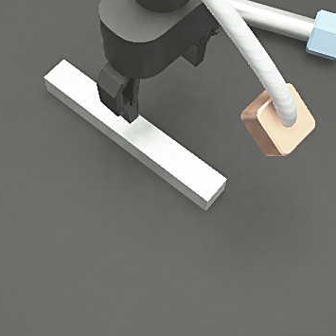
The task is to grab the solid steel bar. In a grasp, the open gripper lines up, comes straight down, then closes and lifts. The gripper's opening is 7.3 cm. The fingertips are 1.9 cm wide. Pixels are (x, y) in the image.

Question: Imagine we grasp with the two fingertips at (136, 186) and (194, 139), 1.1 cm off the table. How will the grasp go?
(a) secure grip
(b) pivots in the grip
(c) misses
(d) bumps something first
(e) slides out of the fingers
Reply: b
